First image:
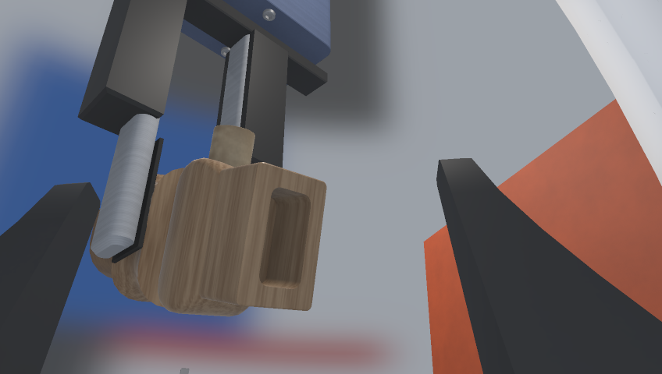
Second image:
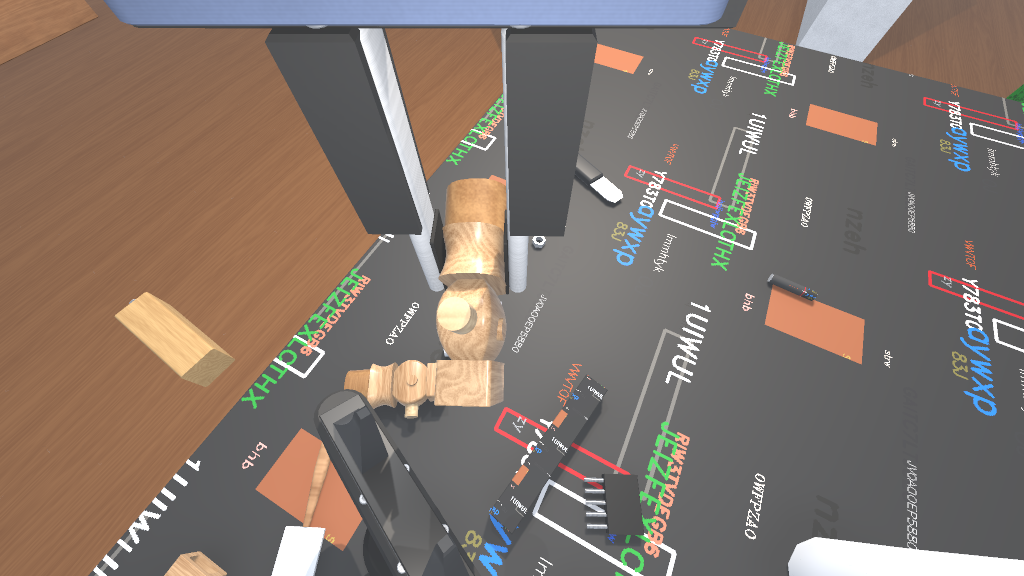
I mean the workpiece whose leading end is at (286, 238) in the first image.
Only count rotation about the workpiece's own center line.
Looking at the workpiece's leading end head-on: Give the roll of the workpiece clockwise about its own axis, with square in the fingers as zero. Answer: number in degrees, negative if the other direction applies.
-7
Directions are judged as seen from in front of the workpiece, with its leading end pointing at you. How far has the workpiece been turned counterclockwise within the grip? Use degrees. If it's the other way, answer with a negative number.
7
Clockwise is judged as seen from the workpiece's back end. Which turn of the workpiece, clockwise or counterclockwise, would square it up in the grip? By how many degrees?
Counterclockwise, 7°
